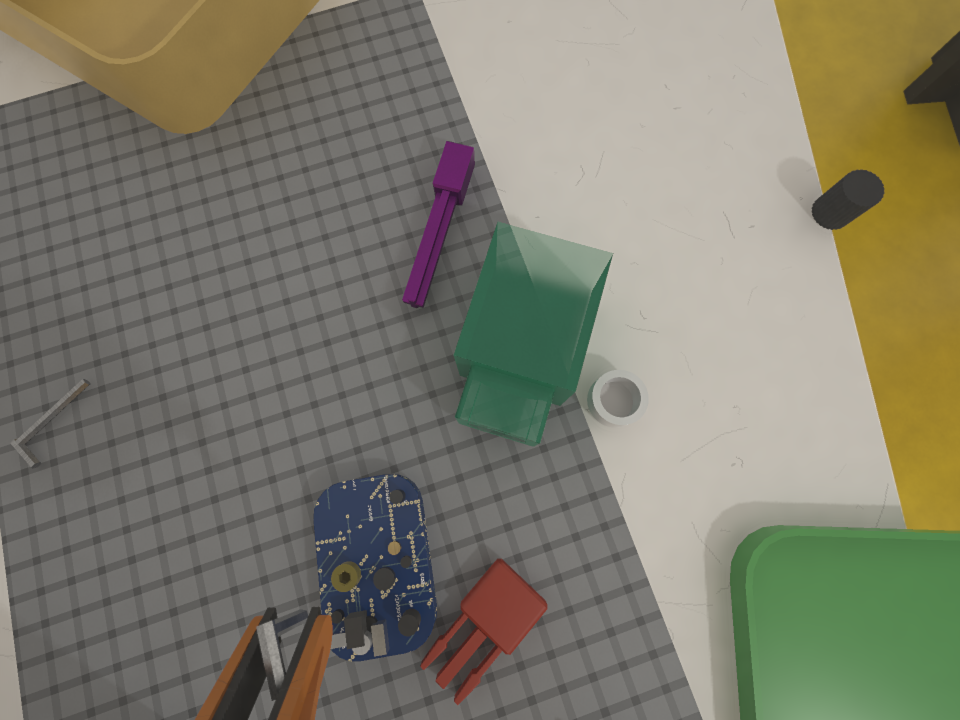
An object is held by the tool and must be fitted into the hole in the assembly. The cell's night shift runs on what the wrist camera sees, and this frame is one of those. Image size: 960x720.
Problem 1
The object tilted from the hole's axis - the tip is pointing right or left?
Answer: left

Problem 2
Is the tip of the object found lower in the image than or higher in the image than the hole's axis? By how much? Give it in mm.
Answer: 1.8 mm lower

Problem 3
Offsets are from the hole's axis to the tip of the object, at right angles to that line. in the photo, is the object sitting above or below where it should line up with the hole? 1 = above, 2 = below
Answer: 2

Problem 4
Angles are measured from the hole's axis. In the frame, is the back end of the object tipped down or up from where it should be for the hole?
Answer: up

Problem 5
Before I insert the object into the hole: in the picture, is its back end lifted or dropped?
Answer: Lifted

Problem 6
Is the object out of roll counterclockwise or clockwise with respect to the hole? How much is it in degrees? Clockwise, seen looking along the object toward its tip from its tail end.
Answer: 11 degrees counterclockwise

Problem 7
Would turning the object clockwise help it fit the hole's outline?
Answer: Yes.
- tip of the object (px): (302, 616)
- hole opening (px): (344, 578)
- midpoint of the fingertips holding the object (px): (296, 623)
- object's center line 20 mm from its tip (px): (285, 624)
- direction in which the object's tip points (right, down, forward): [-0.12, 0.38, 0.92]
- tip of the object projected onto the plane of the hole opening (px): (344, 583)
